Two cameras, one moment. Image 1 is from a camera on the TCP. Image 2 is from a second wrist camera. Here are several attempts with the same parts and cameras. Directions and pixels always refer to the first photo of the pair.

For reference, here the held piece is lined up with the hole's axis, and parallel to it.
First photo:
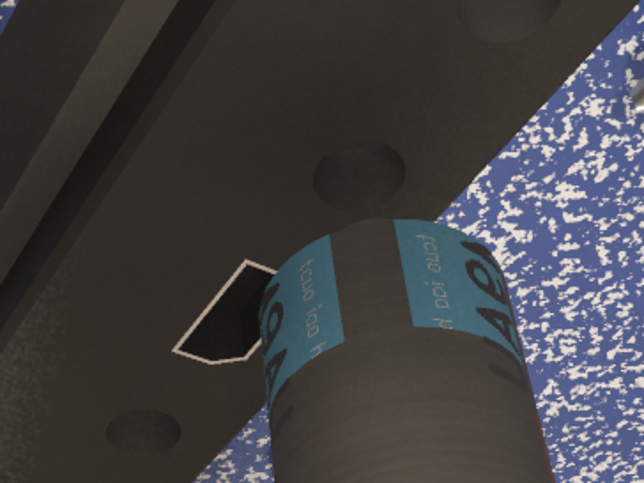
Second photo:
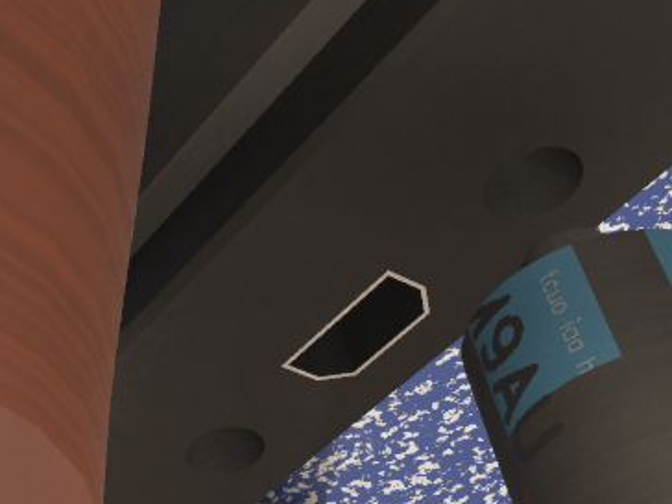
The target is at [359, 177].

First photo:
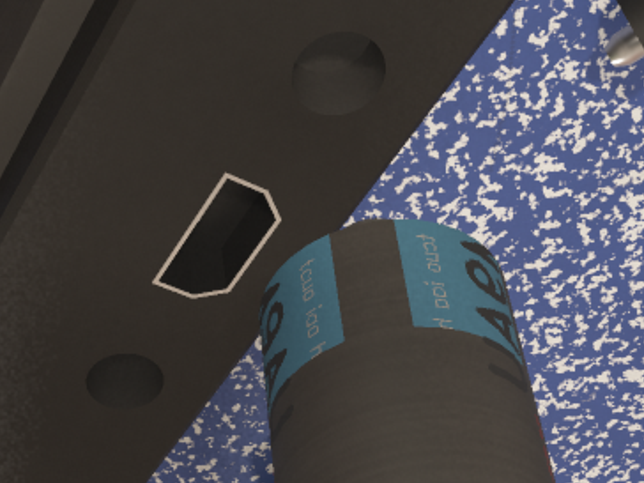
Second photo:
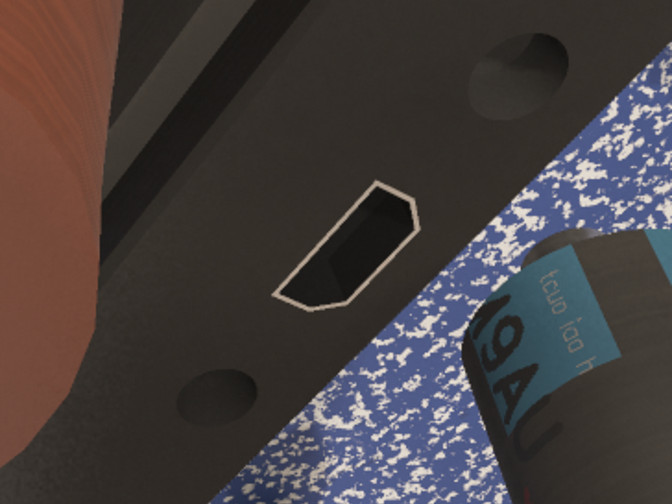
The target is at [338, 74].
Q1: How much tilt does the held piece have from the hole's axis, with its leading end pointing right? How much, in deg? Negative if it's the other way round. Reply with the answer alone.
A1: 3

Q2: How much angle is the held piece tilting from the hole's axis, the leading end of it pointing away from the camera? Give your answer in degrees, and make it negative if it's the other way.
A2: -5

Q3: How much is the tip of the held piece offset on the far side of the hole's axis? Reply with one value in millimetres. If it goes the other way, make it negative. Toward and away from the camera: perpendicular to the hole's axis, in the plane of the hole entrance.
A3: 12.0
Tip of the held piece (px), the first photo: [371, 248]
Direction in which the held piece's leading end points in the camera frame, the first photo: [-0.04, -0.80, 0.60]

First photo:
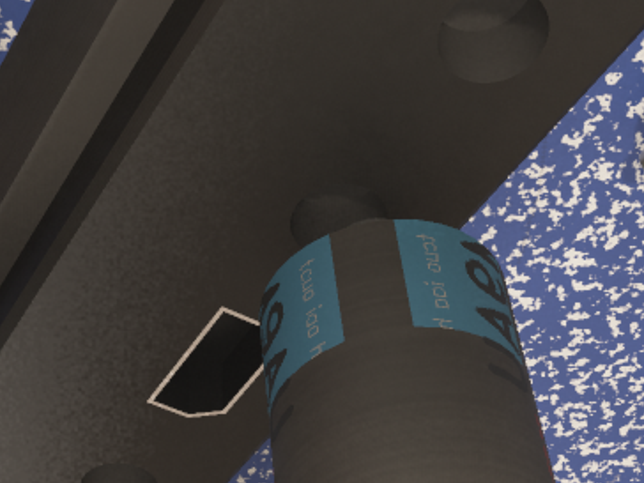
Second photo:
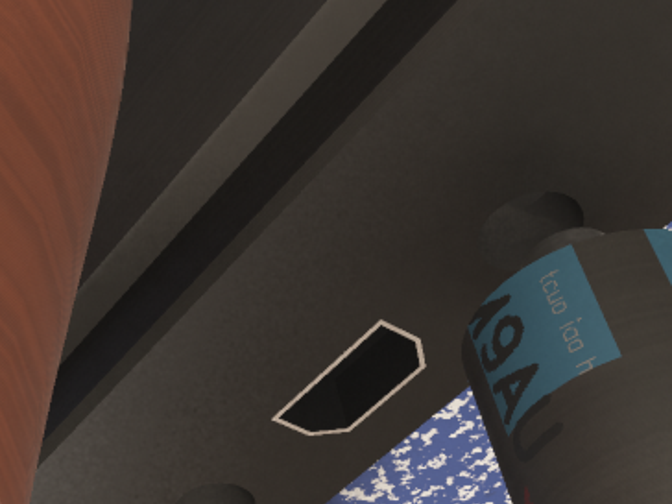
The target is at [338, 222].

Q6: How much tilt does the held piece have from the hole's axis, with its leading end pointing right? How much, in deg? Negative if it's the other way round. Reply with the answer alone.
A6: -2

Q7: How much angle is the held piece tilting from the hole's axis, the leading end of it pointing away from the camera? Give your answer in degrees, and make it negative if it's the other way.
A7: -4

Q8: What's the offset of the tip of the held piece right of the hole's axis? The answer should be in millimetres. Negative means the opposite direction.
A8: 3.6

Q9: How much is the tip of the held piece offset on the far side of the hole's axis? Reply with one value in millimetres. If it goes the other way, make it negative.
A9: 2.4
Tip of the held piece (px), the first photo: [371, 248]
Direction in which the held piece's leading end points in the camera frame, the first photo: [-0.04, -0.80, 0.60]

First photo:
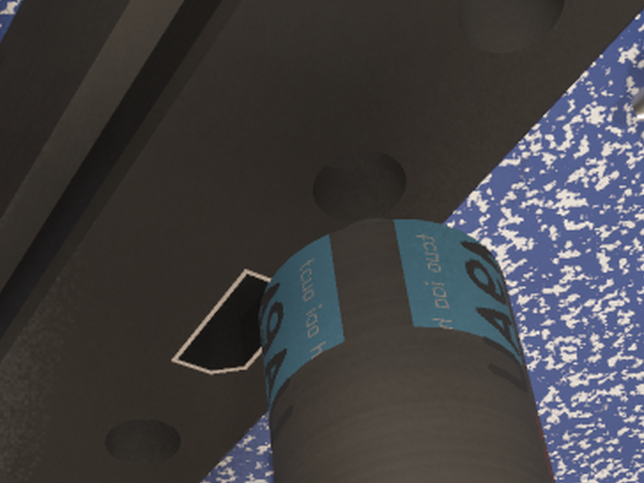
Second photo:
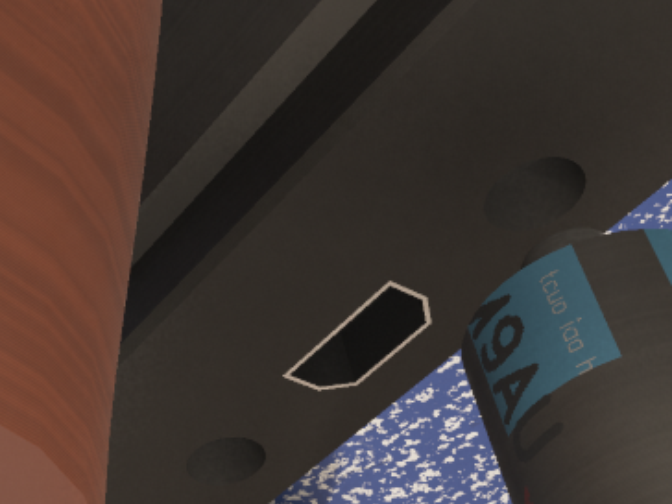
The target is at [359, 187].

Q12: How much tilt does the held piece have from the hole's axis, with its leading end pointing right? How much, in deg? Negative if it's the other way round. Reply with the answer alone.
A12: 0

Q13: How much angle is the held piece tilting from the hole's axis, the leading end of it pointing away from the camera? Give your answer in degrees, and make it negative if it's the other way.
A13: 0

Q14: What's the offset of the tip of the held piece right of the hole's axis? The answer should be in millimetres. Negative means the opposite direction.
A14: 0.2

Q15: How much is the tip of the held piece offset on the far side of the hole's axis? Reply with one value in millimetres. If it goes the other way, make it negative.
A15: -0.2
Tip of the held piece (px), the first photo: [371, 248]
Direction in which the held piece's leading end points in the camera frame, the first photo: [-0.04, -0.80, 0.60]

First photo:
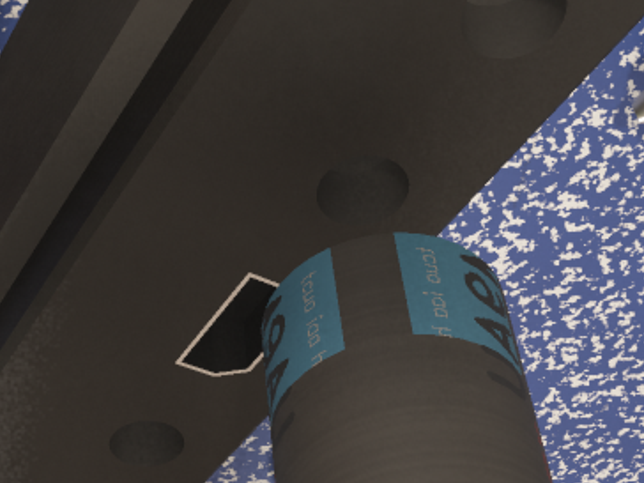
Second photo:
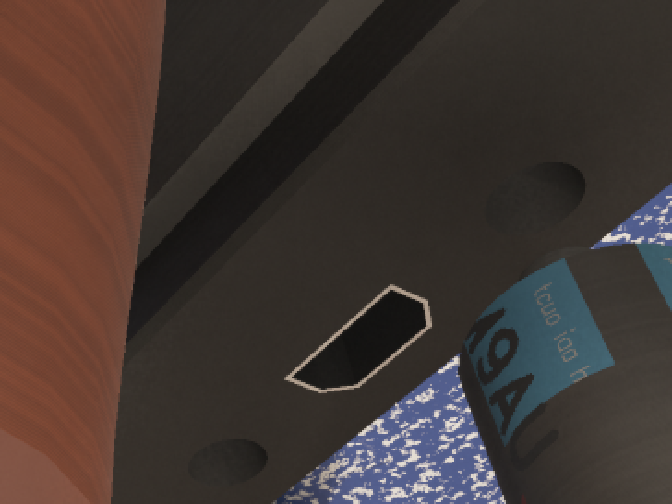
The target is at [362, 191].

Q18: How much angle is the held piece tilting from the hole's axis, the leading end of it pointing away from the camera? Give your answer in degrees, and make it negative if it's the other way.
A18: 3

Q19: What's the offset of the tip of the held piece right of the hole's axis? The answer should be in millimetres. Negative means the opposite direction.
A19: -0.4

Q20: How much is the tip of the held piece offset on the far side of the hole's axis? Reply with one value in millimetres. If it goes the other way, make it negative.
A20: 1.7
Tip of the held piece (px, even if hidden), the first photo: [372, 266]
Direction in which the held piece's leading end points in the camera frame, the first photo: [-0.04, -0.77, 0.64]
